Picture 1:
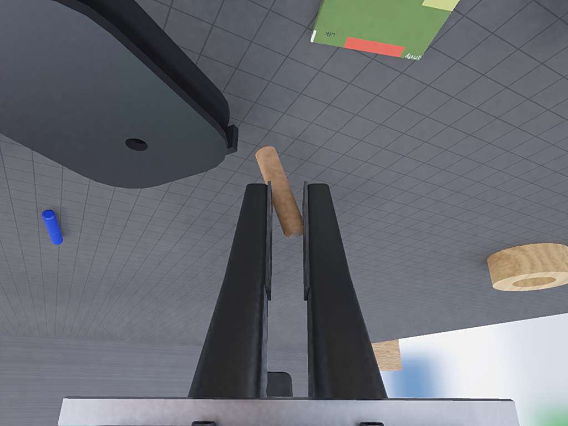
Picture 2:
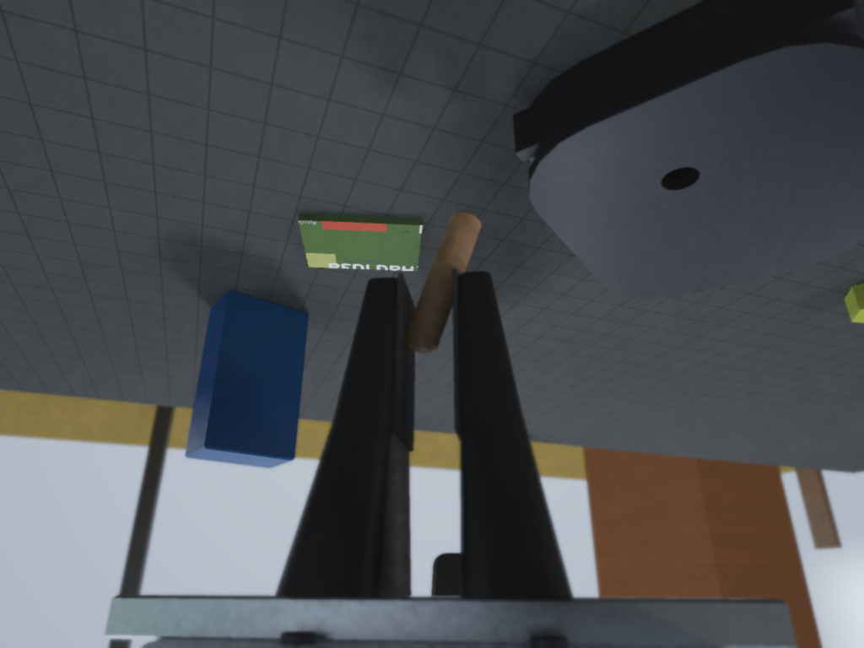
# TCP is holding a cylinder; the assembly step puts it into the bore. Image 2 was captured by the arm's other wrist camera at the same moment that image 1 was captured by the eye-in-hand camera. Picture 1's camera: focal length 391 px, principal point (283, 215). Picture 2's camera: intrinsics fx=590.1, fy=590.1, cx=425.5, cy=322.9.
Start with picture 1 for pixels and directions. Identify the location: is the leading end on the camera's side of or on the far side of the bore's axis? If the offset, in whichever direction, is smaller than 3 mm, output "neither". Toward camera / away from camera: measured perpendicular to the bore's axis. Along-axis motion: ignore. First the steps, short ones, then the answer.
Picture 1: leading end at (264, 150), bore at (136, 144)
Picture 2: leading end at (467, 217), bore at (680, 179)
Let g be the gap along the axis, d the offset away from picture 1's camera, and s the offset to the right in picture 1
s ≈ 39.6 mm
In picture 1 it looks -7.4 mm out along the axis: 0.85 g + 0.53 d - 0.09 s = -7.4
In picture 2 it looks -4.0 mm out along the axis: 0.82 g - 0.47 d - 0.33 s = -4.0
Solving: g = 3.6 mm, d = -13.0 mm
Answer: camera's side
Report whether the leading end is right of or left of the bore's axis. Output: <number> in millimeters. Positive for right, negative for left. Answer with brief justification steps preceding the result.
Leading end at (264, 150), bore at (136, 144)
Gap along the axis ≈ 3.5 mm
Pushed straight in, it lands at (264, 140)
Its miss has a component of 126.9 px right
Scale that way ≈ 3.21 px/mm
Offset = 126.9 / 3.21 = 39.5 mm
Answer: 39.5
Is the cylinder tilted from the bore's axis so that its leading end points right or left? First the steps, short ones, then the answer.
Leading end at (264, 150)
30 mm back along its center line: (296, 234)
If it were straight, that would be at (261, 239)
The difference has a component of 32.6 px right
At about 3.45 px/mm, that's 32.6 / 3.45 = 9.4 mm
Its tail end leans asin(9.4 / 30) = 18° that way, so its leading end points left
Answer: left
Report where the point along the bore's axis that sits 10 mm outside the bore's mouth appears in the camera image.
(131, 171)
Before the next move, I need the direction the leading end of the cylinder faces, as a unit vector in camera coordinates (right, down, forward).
[-0.32, -0.86, 0.39]
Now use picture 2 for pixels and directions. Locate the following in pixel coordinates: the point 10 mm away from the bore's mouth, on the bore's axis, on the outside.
(689, 222)
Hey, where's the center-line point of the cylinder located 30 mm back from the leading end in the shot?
(418, 348)
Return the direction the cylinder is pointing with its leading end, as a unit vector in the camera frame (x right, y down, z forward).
[0.33, -0.88, 0.36]
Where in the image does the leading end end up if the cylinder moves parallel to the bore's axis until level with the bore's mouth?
(467, 203)
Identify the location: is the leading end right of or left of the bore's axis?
left
